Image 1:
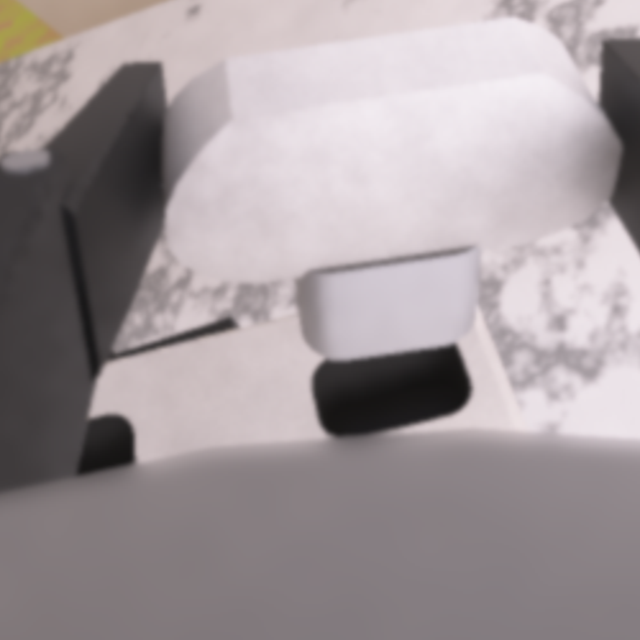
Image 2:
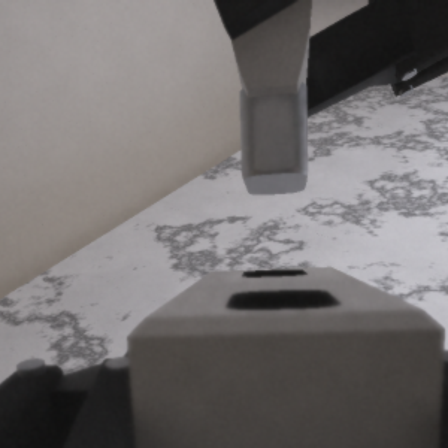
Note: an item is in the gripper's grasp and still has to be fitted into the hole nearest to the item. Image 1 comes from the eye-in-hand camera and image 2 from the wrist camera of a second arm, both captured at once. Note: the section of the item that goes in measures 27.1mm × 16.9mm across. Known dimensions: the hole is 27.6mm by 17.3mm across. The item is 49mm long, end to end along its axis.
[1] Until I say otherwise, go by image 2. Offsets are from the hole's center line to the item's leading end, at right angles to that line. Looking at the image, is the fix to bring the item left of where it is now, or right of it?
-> The fix is to bring it left.
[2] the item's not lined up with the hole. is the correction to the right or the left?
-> to the left
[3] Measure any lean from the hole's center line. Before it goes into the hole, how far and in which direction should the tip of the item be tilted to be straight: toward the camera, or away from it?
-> 7° away from the camera
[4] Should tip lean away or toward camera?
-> away
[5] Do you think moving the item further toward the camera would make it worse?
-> No
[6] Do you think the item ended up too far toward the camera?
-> No
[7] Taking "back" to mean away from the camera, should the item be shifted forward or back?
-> forward
